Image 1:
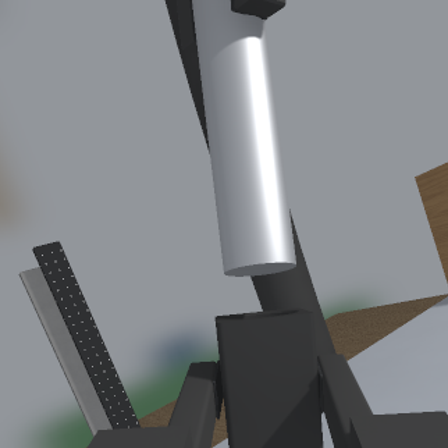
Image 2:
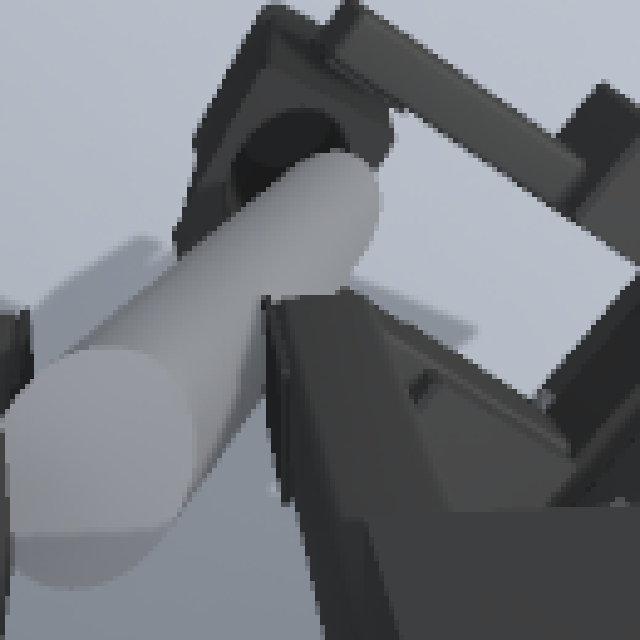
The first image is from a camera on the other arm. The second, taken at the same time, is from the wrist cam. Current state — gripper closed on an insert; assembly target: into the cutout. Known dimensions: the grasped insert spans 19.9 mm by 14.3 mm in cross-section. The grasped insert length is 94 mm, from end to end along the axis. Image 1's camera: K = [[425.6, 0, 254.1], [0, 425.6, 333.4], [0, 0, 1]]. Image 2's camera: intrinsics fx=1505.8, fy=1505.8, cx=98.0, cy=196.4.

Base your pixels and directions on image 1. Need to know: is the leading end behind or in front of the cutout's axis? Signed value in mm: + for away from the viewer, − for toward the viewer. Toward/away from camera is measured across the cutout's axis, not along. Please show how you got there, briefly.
Image 1: leading end at x=260, y=269, cutout at x=261, y=314
Image 2: leading end at x=318, y=221, cutout at x=285, y=180
Let g be the gap along the axis, d the offset away from image 1's camera, and s the offset to the right in image 1
s ≈ 0.9 mm
In image 1 it looks 12.1 mm out along the axis: 1.0 g + 0.09 d = 12.1
In image 2 it looks 4.5 mm across the axis (right is positive): -0.83 d + 0.55 s = 4.5
Solving: g = 12.5 mm, d = -4.8 mm
=> -4.8

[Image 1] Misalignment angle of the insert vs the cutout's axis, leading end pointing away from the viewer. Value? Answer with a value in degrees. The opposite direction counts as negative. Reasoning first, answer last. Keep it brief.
If it were straight, the insert would be seen about 91° from end-on
It's seen about 102° from end-on
Its rear end leans 102 - 91 = 11° away from the viewer, so its leading end points toward the viewer
=> -11

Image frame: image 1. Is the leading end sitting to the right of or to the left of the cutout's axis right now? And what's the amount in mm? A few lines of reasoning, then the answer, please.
Leading end at x=260, y=269, cutout at x=261, y=314
Gap along the axis ≈ 12.7 mm
Pushed straight in, it lands at x=264, y=316
Its miss has a component of 3.2 px to the right
Scale that way ≈ 3.56 px/mm
Offset = 3.2 / 3.56 = 0.9 mm
=> Right, 0.9 mm

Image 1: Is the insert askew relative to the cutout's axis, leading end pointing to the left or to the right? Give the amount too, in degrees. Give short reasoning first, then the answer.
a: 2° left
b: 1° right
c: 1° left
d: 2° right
Leading end at x=260, y=269
50 mm back along its center line: x=238, y=94
If it were straight, that would be at x=242, y=72
The difference has a component of 5.9 px to the left
At about 3.74 px/mm, that's 5.9 / 3.74 = 1.6 mm
Its rear end leans asin(1.6 / 50) = 2° that way, so its leading end points to the right
=> d

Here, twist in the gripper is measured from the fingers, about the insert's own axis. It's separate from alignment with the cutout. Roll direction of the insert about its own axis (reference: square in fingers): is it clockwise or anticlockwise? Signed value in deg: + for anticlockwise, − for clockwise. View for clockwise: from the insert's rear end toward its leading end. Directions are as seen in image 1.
-33

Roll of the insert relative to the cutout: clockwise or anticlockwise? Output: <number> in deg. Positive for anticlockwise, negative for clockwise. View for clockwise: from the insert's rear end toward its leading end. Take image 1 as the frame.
-2

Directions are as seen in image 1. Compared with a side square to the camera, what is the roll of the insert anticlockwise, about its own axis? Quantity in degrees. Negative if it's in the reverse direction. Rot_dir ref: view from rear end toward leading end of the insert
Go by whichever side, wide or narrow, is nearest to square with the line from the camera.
6
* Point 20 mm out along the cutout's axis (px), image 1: x=254, y=243
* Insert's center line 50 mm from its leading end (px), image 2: x=230, y=316
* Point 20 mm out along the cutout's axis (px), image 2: x=284, y=222
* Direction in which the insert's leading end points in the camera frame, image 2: [0.31, -0.17, 0.93]
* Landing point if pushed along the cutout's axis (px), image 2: x=317, y=195

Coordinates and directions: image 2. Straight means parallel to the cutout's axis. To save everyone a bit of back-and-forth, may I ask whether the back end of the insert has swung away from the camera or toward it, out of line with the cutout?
Toward

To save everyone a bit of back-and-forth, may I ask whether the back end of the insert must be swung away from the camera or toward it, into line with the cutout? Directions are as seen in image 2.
Away

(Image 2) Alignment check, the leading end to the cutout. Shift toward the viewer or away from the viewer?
Toward

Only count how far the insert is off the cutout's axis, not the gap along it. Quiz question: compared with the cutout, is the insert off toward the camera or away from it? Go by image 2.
Away from it
